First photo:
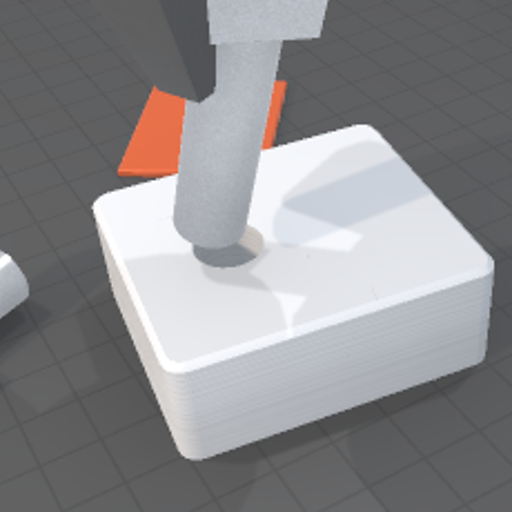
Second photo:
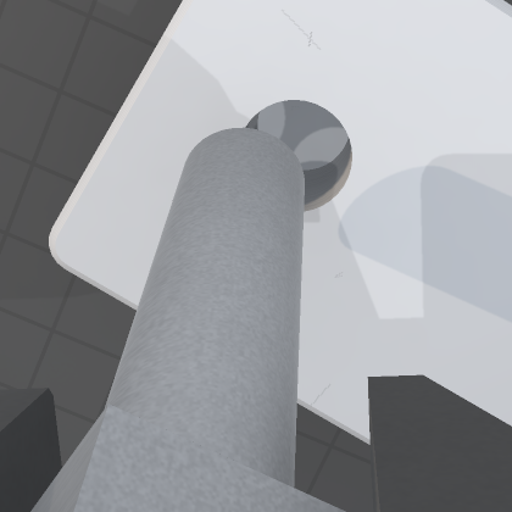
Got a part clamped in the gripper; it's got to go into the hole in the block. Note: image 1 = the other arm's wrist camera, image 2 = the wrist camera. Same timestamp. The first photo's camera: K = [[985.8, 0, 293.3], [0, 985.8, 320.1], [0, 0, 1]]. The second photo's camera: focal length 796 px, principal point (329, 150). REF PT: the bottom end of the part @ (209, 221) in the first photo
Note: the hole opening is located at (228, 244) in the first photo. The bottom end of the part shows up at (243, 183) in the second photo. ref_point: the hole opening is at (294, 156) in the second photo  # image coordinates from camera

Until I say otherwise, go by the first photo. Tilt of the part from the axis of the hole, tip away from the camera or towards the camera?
away
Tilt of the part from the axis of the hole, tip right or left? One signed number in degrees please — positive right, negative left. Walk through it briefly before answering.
Tip at (209, 221)
50 mm back along its center line: (234, 58)
If it were straight, that would be at (183, 38)
The difference has a component of 48.0 px right
At about 4.61 px/mm, that's 48.0 / 4.61 = 10.4 mm
Its rear end leans asin(10.4 / 50) = 12° that way, so its tip points left
Answer: -12
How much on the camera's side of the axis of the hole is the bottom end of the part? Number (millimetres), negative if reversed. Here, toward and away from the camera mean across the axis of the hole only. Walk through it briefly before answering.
The first photo: tip at (209, 221), hole at (228, 244)
The second photo: tip at (243, 183), hole at (294, 156)
Let g be the gap along the axis, d the offset away from the first photo's camera, and s the offset to the right in the first photo
s ≈ -3.9 mm
In the first photo it looks 6.4 mm out along the axis: 0.79 g + 0.62 d + 0.01 s = 6.4
In the second photo it looks 6.0 mm out along the axis: 0.21 g - 0.85 d + 0.49 s = 6.0
Solving: g = 12.9 mm, d = -6.1 mm
Answer: +6.1
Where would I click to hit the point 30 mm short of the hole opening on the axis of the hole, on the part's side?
(215, 149)
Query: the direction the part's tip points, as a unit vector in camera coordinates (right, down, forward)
[-0.17, 0.62, 0.76]
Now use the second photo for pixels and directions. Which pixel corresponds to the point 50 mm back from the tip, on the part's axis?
(199, 433)
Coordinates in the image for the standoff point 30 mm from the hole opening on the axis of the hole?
(281, 203)
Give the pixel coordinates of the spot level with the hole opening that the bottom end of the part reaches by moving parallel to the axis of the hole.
(252, 164)
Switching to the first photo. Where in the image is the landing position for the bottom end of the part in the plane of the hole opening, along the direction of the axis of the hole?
(215, 260)
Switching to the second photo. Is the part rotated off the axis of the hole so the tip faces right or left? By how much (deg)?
left, 1°
